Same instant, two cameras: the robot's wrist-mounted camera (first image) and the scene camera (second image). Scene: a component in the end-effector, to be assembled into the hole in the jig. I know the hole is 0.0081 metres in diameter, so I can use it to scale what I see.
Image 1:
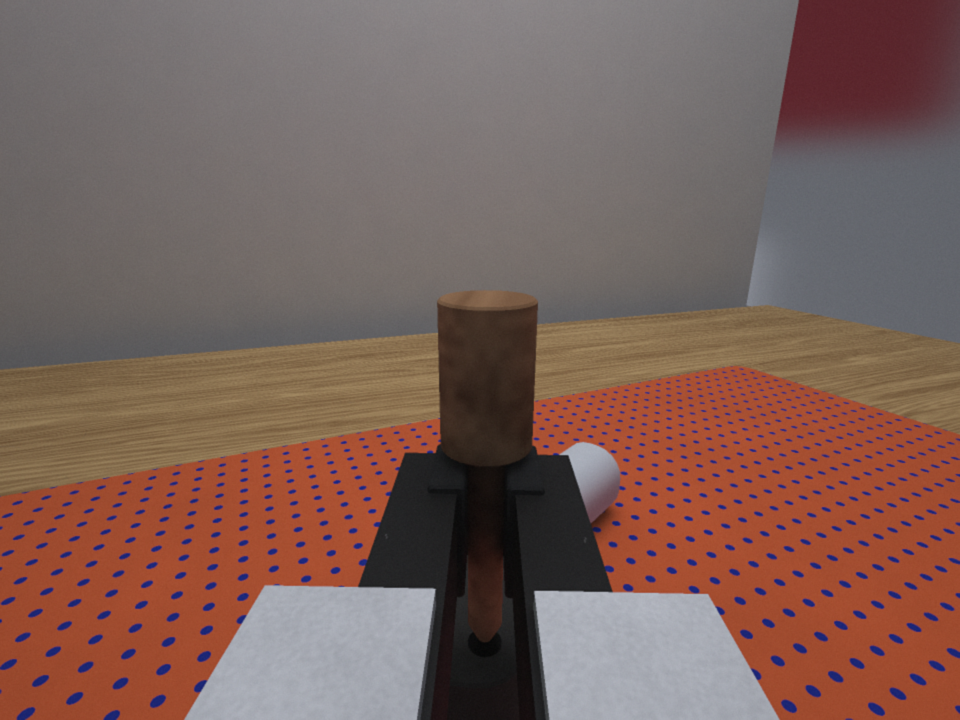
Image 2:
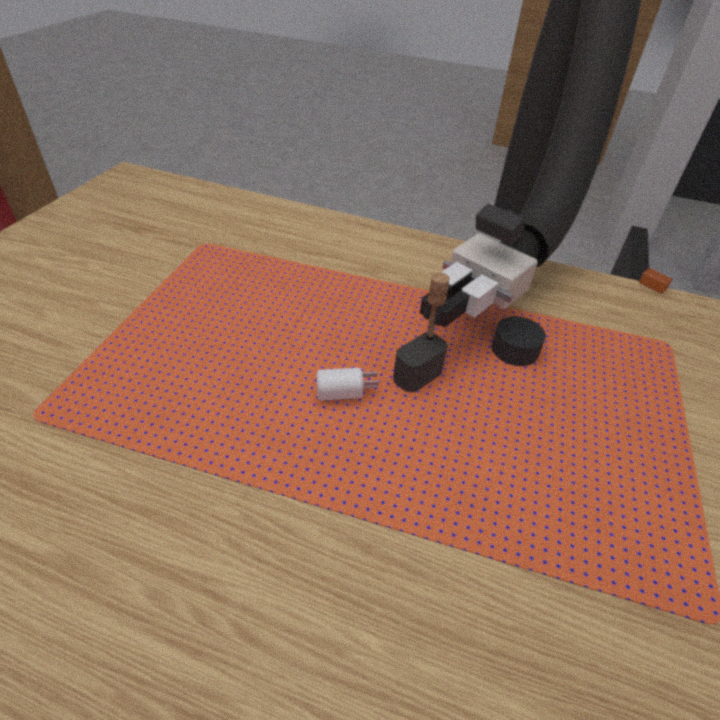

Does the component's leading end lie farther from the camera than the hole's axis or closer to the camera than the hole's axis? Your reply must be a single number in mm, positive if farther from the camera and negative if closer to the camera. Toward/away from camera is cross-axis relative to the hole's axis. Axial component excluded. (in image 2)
+0.1
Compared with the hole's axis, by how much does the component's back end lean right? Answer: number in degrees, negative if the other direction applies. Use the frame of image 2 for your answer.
0
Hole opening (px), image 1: (484, 642)
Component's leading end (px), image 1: (484, 636)
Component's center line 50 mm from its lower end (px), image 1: (486, 444)
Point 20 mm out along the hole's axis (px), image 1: (485, 572)
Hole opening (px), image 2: (429, 338)
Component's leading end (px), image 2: (429, 336)
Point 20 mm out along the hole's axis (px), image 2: (431, 324)
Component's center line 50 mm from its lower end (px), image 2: (436, 300)
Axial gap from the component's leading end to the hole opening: 1.9 mm
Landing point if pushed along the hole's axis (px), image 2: (429, 337)
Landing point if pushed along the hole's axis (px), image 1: (484, 642)
